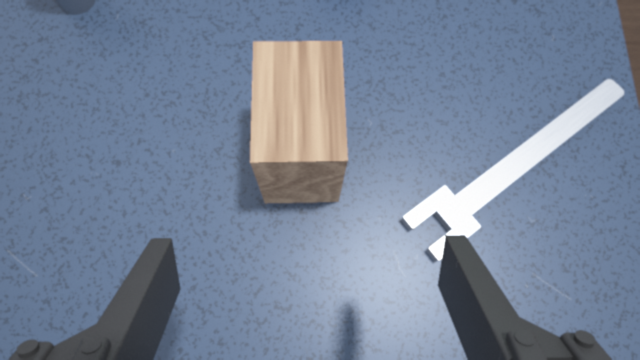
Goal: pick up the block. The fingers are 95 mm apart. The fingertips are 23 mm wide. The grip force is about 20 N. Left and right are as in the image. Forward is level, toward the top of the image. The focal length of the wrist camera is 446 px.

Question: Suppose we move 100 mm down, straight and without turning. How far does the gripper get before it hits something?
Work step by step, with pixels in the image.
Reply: Path of the gripper's tip: [309, 263] to [310, 288]
Height above the table: 129 mm to 29 mm
Nothing is in the way.
Answer: All the way
